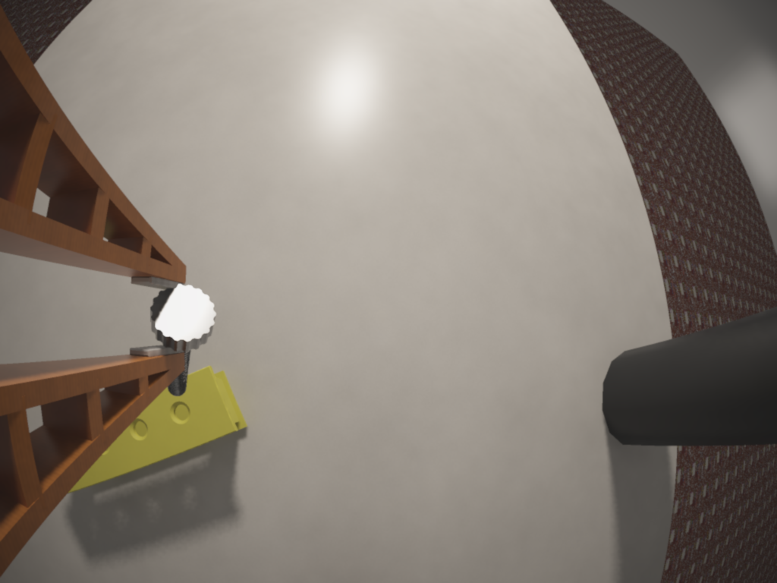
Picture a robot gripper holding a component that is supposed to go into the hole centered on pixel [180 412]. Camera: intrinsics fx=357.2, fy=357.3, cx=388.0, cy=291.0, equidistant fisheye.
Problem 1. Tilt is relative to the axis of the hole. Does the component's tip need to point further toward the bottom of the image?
No

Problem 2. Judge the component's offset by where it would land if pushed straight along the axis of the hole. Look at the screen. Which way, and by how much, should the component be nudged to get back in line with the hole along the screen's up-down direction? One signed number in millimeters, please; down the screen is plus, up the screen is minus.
+8.5 mm

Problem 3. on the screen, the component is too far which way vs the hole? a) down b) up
b

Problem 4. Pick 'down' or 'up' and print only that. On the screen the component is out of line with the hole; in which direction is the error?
up

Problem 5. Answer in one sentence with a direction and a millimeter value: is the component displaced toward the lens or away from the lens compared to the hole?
It is displaced 14.1 mm toward the lens.

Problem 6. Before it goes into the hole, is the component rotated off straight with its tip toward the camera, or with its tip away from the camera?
It's rotated with its tip away from the camera.

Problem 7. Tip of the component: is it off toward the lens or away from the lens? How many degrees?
Away from the lens, 23°

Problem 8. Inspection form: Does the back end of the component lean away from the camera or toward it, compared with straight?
The back end leans 23° toward the camera.
